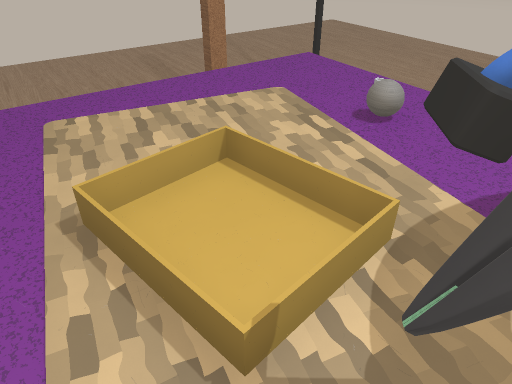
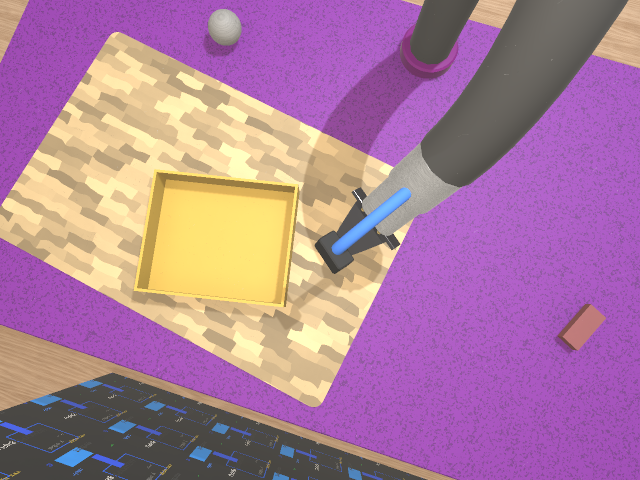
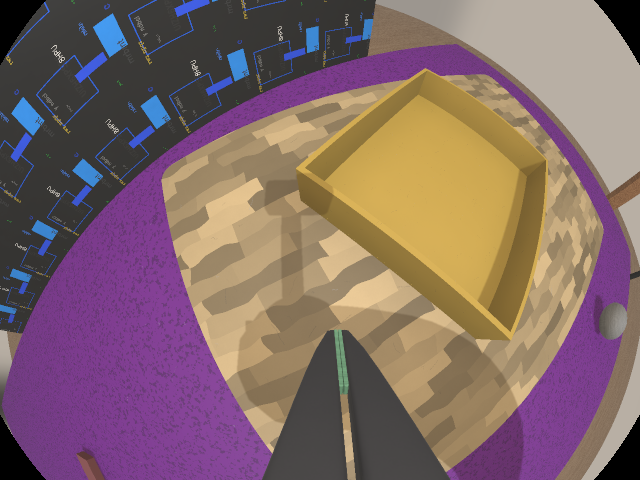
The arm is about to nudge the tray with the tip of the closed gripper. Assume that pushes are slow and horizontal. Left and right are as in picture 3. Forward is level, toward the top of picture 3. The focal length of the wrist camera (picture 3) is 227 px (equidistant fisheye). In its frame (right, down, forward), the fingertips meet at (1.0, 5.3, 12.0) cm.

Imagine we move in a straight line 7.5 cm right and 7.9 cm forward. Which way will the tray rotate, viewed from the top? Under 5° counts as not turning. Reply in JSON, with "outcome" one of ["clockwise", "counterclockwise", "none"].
{"outcome": "none"}

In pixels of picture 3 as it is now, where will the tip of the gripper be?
(438, 209)

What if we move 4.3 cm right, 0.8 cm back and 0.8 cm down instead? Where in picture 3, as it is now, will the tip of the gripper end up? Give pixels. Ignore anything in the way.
(404, 341)

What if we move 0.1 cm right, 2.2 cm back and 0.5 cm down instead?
(339, 368)

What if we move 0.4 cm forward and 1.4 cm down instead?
(335, 325)

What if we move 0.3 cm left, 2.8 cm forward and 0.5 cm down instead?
(331, 286)
